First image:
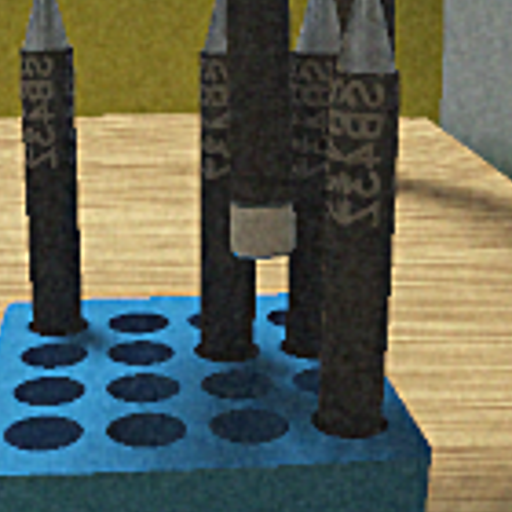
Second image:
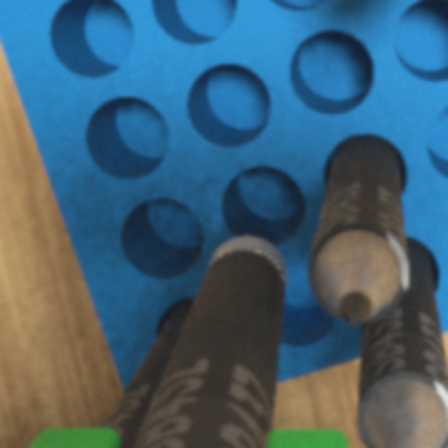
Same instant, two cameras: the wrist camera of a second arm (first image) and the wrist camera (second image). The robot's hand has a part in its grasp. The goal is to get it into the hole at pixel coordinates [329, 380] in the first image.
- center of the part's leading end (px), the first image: (262, 253)
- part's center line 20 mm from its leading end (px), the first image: (260, 157)
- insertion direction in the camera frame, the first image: [0.01, 0.94, 0.35]
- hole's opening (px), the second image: (296, 306)
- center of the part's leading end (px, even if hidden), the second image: (247, 274)
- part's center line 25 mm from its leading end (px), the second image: (237, 313)
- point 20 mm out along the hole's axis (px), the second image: (288, 340)
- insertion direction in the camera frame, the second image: [0.03, -0.12, 0.99]
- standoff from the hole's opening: 2.99 cm
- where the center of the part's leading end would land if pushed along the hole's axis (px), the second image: (266, 232)
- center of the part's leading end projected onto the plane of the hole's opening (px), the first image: (259, 385)
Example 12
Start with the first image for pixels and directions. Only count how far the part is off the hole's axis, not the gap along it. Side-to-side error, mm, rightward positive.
-15.2 mm
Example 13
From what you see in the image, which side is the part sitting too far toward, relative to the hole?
The left
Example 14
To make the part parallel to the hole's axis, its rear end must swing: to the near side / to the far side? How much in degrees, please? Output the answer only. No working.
4° to the near side
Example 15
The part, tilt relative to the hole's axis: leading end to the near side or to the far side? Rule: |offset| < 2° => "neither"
near side
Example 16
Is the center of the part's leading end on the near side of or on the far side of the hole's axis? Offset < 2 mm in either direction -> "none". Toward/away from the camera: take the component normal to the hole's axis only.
near side
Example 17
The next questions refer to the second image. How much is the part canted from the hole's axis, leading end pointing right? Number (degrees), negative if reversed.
-3
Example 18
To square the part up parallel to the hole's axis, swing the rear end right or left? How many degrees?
3° left
